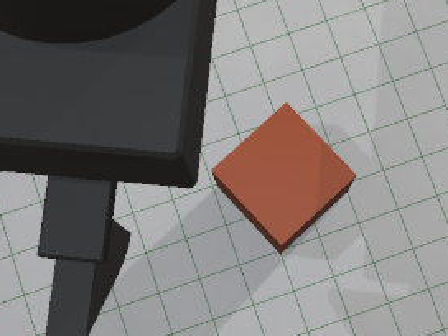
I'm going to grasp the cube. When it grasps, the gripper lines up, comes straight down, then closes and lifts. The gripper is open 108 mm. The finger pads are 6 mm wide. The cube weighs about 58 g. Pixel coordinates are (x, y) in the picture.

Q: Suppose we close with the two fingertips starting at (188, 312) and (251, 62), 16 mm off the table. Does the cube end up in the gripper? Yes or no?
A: No
